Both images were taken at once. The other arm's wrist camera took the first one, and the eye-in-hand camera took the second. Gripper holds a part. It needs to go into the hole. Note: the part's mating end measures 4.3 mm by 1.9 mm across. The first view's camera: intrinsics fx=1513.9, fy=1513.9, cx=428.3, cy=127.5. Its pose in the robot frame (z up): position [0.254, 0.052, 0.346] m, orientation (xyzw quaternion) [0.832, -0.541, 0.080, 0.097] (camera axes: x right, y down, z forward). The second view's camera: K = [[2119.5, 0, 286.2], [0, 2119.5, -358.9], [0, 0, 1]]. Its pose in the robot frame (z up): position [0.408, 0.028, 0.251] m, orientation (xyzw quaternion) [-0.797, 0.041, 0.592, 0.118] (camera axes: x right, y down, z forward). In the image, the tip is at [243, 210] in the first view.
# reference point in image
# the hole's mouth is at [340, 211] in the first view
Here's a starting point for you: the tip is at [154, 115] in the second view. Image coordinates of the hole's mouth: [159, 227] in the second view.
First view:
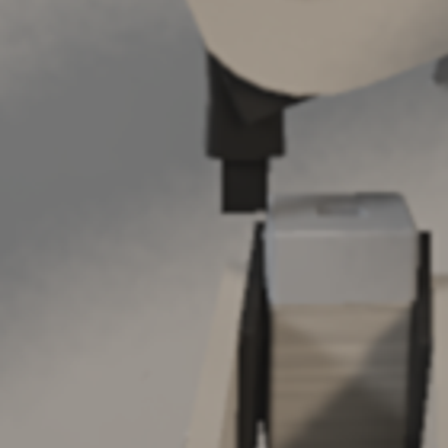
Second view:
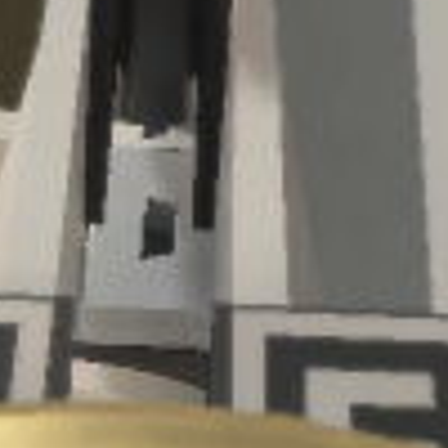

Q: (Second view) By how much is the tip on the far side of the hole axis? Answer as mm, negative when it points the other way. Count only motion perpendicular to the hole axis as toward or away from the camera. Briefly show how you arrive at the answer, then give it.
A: The second view: tip at [154, 115], hole at [159, 227]
The first view: tip at [243, 210], hole at [340, 211]
Let g be the gap along the axis, d the offset away from the second view's camera, and s the offset to the right in the second view
s ≈ -0.9 mm
In the second view it looks 8.3 mm out along the axis: 0.38 g + 0.93 d + 0.01 s = 8.3
In the first view it looks -0.2 mm out along the axis: 0.94 g - 0.04 d + 0.35 s = -0.2
Solving: g = 0.5 mm, d = 8.7 mm
Answer: 8.7
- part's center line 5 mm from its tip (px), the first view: [244, 157]
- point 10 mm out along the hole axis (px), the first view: [343, 106]
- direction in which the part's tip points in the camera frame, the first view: [-0.05, 0.95, 0.30]
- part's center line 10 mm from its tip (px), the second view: [158, 56]
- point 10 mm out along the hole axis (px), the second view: [163, 173]
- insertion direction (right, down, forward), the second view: [-0.07, 0.61, 0.79]
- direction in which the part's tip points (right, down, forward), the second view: [-0.07, 0.61, 0.79]
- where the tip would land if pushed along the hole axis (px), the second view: [154, 118]
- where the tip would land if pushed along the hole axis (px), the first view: [243, 215]
